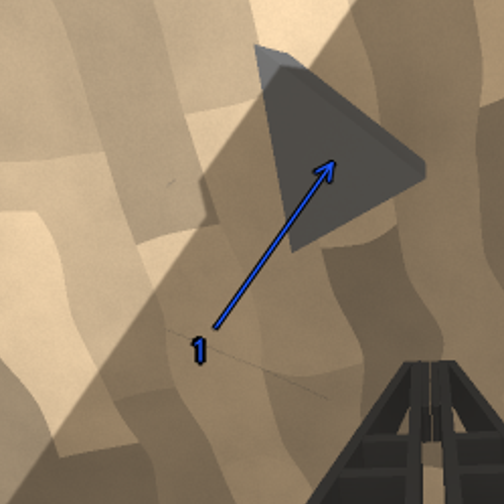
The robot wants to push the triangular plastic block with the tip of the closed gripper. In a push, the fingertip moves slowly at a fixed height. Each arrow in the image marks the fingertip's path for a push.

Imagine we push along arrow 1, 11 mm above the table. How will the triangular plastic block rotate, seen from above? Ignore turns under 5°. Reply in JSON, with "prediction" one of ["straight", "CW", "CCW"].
{"prediction": "CCW"}
